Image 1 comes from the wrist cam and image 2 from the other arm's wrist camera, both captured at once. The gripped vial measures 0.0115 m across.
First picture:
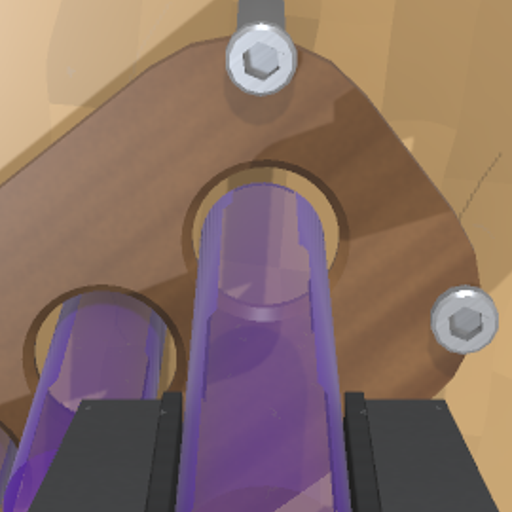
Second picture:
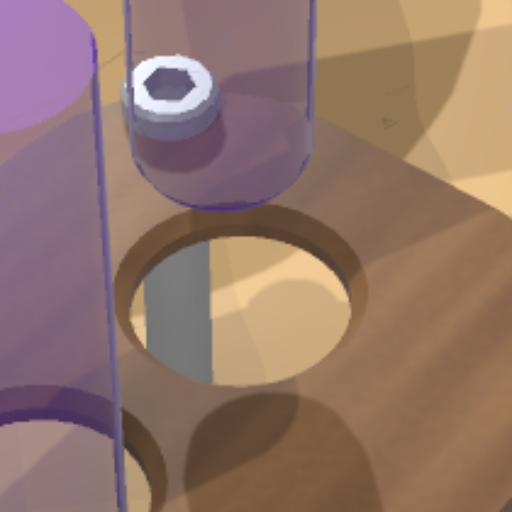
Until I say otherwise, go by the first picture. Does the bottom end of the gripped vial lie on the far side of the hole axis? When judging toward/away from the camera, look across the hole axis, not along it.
no
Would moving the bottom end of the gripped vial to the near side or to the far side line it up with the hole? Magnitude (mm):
3 mm to the far side
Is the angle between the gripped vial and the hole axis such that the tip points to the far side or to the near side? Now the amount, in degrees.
1.7° to the near side
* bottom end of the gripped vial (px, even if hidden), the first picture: (262, 238)
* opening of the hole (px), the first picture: (265, 242)
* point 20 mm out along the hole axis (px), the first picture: (266, 310)
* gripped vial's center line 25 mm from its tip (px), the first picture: (262, 340)
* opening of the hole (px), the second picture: (240, 291)
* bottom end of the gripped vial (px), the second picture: (221, 152)
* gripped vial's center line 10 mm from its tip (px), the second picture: (220, 31)
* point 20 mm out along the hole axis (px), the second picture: (237, 53)
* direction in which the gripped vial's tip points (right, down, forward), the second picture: [0.02, 0.55, 0.83]
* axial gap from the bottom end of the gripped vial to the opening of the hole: 9 mm
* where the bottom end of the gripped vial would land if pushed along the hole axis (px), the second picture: (223, 257)
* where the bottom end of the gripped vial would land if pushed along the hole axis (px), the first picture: (262, 210)
